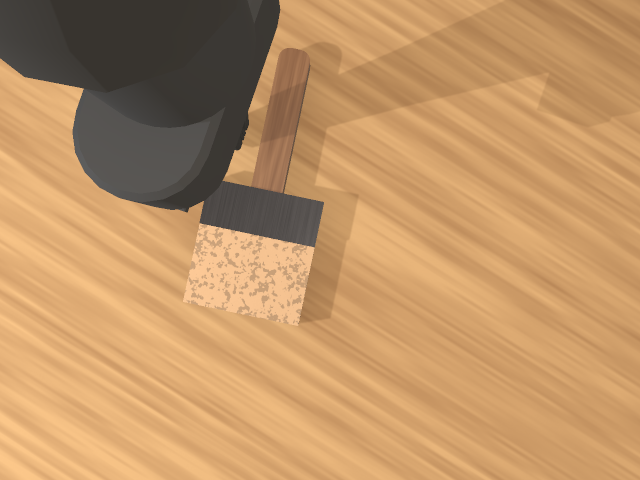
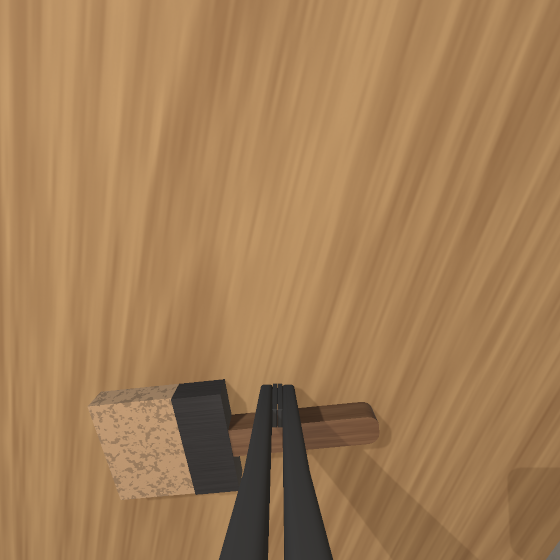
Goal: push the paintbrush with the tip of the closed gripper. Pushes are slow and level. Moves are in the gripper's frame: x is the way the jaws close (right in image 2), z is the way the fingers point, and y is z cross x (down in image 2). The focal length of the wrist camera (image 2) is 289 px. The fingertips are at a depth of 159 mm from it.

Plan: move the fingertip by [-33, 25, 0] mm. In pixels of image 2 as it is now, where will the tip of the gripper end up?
[219, 427]

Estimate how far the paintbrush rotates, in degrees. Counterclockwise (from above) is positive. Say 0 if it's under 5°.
0
